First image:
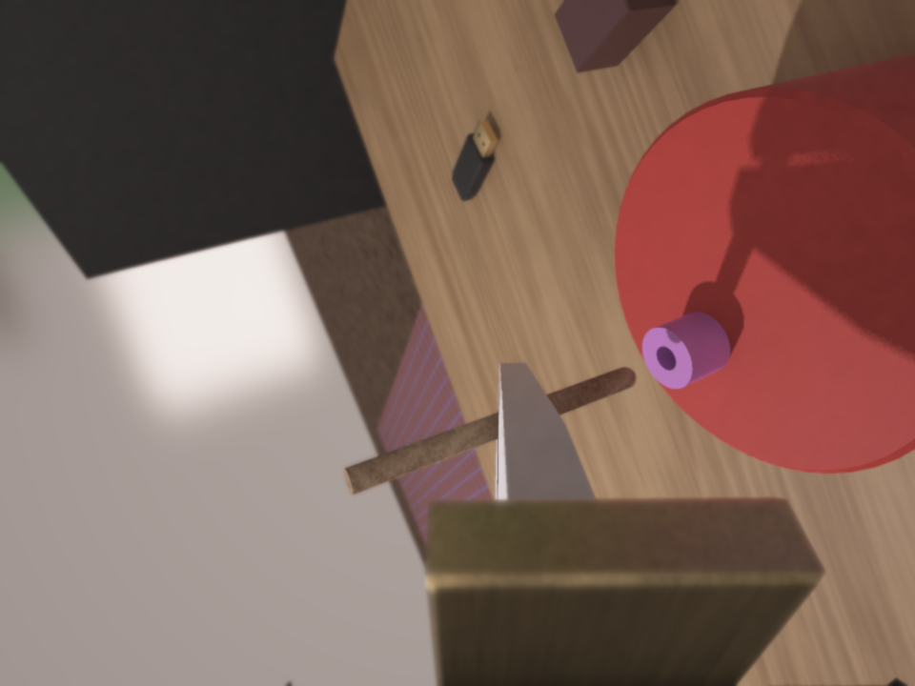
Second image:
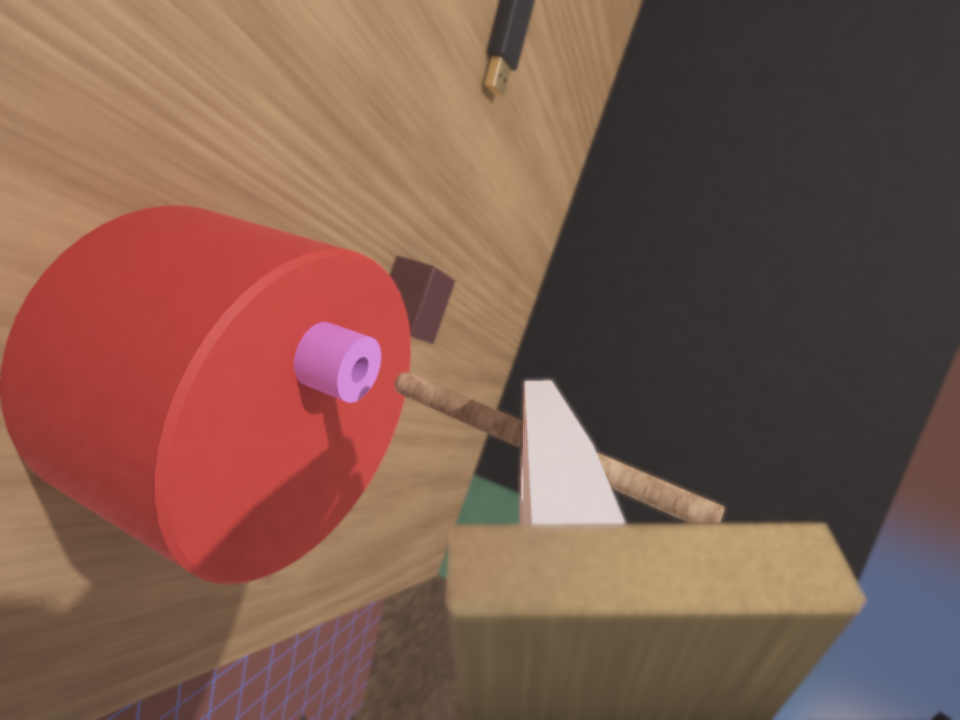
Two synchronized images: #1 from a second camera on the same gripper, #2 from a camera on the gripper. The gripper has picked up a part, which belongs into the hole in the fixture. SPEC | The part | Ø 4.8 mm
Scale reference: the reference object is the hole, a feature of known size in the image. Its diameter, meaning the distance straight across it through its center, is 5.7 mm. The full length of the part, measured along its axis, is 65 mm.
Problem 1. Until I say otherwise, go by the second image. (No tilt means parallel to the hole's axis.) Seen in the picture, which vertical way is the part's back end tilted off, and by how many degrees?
Down, 3°
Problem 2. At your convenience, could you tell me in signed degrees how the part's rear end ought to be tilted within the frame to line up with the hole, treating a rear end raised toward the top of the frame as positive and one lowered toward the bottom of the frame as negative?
+3°
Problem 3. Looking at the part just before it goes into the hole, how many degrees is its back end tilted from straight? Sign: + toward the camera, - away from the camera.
-3°
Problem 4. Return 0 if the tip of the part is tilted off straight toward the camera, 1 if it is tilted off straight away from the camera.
0
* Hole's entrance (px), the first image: [666, 358]
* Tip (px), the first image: [632, 374]
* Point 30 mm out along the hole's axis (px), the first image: [556, 406]
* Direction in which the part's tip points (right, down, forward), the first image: [0.88, -0.26, 0.41]
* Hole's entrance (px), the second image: [360, 369]
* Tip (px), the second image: [396, 380]
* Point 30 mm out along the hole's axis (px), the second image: [485, 417]
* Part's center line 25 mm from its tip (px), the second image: [506, 427]
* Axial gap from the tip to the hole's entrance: 9.3 mm
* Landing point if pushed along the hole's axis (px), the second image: [360, 366]
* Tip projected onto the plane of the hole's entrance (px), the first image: [664, 360]
